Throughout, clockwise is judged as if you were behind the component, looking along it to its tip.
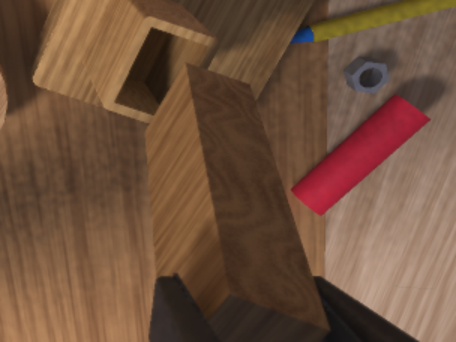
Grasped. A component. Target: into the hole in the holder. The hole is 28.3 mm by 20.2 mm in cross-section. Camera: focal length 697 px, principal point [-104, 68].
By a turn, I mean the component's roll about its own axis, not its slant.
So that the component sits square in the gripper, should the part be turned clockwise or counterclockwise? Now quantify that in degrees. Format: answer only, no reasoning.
Counterclockwise, 15 degrees
